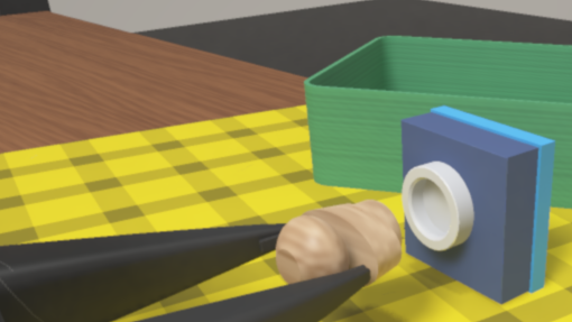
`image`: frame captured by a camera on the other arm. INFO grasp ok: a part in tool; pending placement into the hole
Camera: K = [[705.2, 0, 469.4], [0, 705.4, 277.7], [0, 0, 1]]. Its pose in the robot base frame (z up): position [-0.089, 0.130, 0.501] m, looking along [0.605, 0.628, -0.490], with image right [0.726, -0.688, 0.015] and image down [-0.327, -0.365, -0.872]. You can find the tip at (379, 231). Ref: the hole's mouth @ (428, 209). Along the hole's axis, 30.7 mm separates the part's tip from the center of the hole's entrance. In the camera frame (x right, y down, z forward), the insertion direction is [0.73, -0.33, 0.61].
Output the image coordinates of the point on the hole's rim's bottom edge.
(438, 237)

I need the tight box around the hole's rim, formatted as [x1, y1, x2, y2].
[409, 179, 448, 238]

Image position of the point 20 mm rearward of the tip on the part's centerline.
(335, 248)

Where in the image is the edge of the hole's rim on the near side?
(446, 203)

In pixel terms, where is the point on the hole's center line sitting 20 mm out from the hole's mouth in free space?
(387, 223)

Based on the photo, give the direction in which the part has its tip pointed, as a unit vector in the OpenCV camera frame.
[0.64, -0.34, 0.69]

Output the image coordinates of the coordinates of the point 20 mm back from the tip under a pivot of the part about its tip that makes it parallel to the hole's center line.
(331, 248)

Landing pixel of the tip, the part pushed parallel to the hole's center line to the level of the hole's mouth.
(445, 207)

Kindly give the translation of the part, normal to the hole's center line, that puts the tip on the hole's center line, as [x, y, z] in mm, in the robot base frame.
[0.0, 9.5, -3.9]

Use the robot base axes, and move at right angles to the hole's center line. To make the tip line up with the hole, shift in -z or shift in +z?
-z

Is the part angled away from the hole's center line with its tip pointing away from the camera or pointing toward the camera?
Away

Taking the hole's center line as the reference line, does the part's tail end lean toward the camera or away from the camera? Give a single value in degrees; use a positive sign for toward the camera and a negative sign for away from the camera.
+6

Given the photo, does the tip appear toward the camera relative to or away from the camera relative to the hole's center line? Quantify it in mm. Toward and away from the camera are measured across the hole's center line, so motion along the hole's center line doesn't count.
Toward, 10 mm
